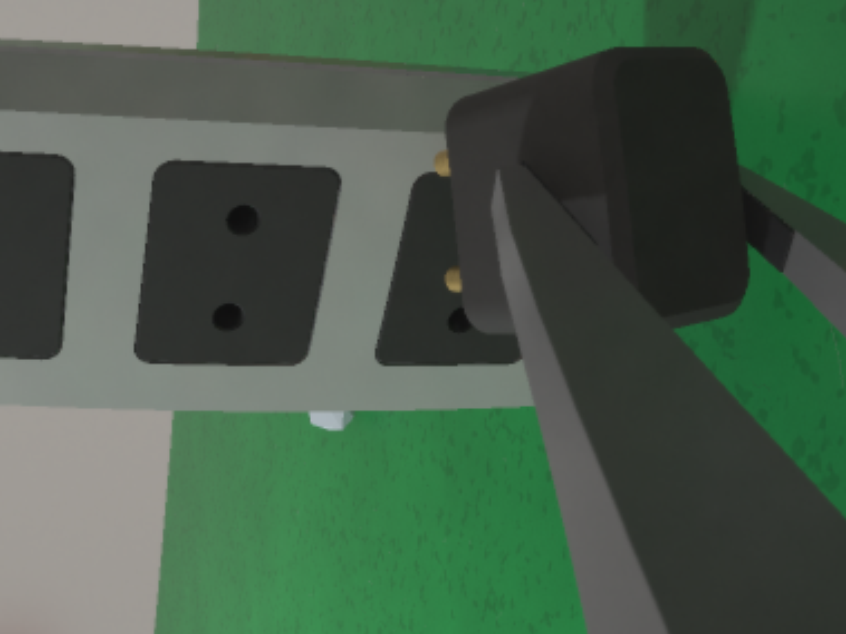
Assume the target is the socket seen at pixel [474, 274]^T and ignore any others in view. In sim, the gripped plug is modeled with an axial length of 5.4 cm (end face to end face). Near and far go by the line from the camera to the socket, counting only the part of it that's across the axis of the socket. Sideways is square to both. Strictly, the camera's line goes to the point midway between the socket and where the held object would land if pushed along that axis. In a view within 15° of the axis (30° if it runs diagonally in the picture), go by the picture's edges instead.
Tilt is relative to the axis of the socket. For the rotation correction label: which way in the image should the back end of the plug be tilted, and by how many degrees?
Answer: Left, 29.7°
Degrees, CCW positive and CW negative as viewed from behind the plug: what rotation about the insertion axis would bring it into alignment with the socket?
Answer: -3.9°
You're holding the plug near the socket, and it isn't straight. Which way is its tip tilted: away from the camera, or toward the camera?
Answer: away
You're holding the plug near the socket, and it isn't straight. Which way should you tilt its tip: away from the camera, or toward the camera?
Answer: toward
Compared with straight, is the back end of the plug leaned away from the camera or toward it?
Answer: Toward the camera
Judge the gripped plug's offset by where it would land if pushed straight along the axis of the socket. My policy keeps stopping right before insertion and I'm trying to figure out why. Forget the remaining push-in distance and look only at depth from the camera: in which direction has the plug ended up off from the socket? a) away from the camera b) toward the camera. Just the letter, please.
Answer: b
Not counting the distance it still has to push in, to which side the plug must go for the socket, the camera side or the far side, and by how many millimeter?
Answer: To the far side, 17.7 mm.
